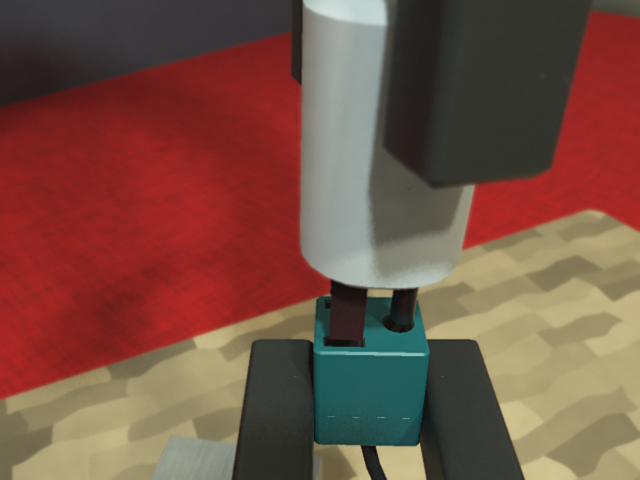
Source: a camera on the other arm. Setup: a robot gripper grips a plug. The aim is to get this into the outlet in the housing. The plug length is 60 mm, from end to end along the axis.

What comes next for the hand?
Tilt the plug's back end 2° left and 6° away from the camera, pivoting on its tip. Shift the plug 2 mm away from the camera. Then slide it straight in.
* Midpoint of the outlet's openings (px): (369, 322)
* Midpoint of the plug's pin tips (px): (371, 316)
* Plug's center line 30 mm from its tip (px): (386, 182)
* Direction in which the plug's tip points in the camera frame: [-0.03, 0.83, 0.56]
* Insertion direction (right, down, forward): [0.00, 0.88, 0.47]
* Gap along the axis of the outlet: 3 mm
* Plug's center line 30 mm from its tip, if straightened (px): (379, 173)
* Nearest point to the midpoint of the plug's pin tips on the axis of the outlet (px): (369, 310)
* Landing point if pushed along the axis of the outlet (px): (370, 328)
